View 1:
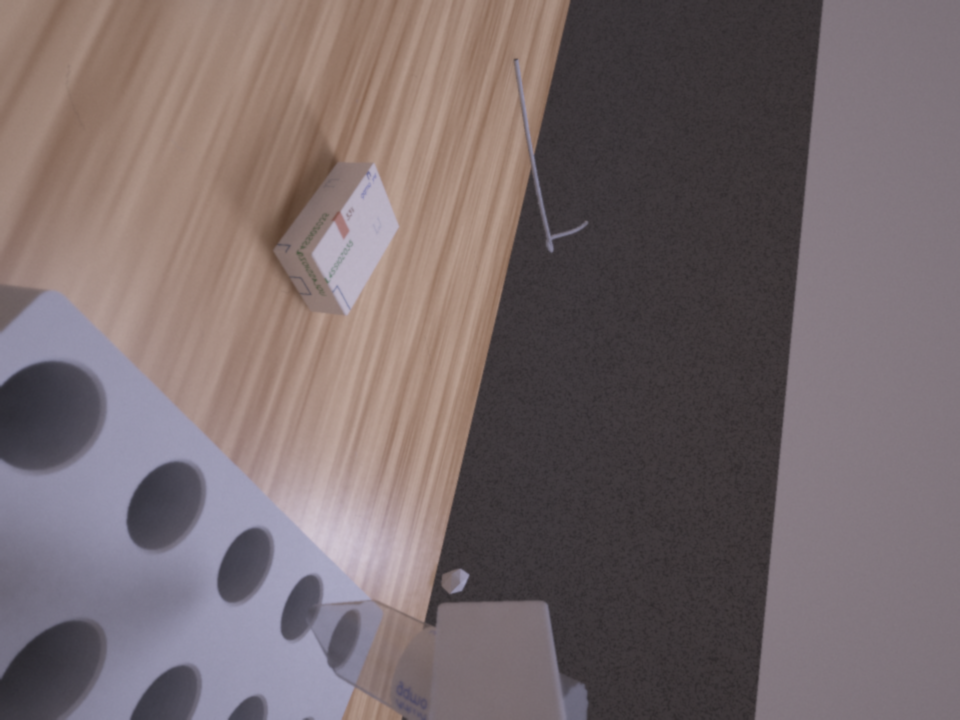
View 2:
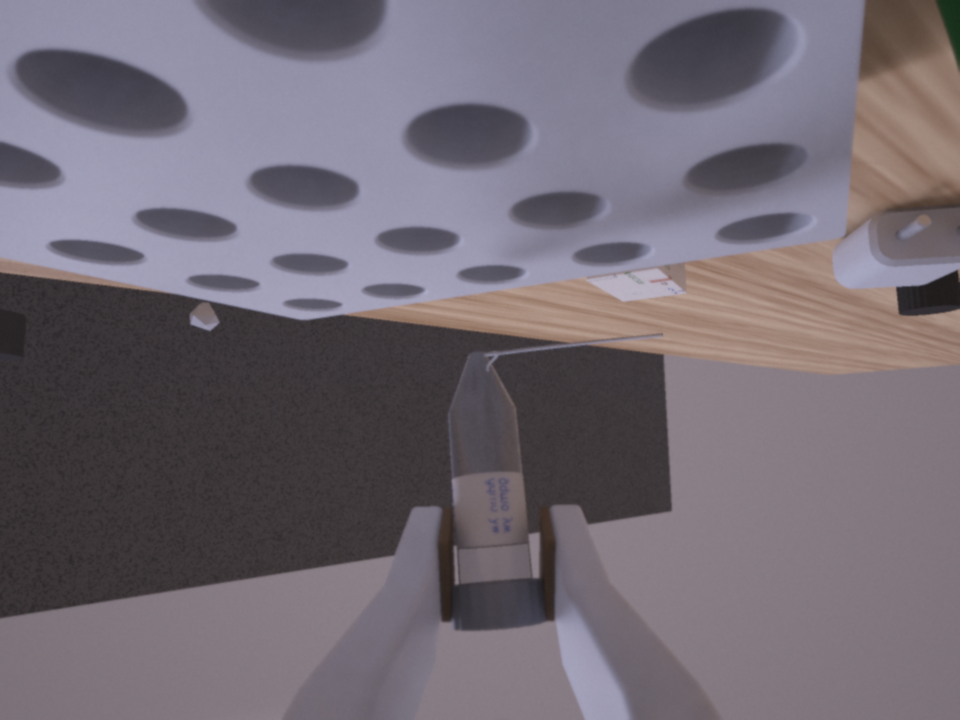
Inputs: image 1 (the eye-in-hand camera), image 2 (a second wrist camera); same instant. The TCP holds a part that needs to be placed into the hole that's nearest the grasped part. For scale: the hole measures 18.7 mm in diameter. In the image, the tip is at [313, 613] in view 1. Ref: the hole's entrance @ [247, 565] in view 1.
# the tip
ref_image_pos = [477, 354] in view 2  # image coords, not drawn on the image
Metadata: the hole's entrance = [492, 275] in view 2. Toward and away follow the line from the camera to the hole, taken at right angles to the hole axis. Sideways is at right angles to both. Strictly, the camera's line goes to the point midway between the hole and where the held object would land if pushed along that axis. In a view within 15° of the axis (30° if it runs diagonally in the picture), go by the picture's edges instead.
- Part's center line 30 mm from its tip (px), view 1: [410, 665]
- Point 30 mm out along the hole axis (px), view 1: [348, 596]
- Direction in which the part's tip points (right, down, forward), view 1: [-0.83, -0.13, 0.54]
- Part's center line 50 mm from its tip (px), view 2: [493, 553]
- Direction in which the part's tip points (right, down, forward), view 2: [-0.08, -0.94, 0.32]
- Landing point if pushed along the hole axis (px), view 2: [476, 271]
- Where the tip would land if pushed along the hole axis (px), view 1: [239, 589]
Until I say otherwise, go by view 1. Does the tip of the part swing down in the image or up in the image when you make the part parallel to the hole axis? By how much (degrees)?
Down, 7 degrees
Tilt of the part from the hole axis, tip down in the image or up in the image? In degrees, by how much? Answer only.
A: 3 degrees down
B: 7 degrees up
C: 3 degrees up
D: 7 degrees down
B
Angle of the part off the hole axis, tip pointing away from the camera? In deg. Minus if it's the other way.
10
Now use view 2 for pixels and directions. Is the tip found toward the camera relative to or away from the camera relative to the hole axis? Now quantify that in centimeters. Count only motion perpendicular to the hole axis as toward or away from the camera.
Toward, 0.38 cm
